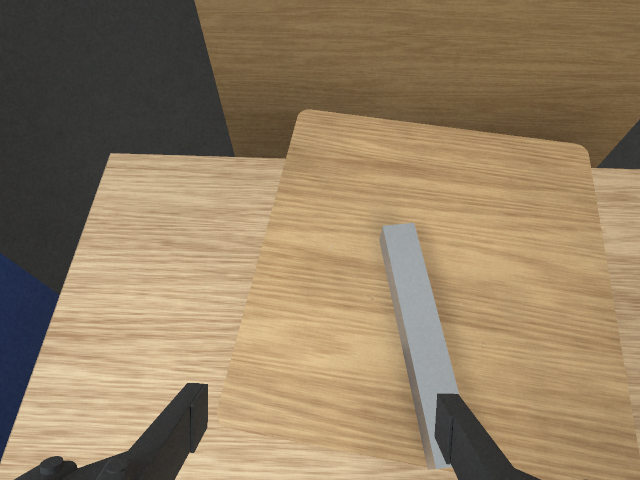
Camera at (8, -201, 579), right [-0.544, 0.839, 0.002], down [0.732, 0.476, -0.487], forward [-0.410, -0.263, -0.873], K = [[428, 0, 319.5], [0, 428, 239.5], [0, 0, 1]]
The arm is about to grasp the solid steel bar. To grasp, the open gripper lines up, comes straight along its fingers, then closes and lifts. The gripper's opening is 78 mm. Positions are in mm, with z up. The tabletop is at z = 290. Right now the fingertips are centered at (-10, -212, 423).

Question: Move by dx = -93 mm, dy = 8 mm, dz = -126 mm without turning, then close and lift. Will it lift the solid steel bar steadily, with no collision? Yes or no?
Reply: Yes

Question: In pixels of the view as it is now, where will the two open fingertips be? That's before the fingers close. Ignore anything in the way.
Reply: (346, 319) and (460, 323)

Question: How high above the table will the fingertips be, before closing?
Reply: 7 mm
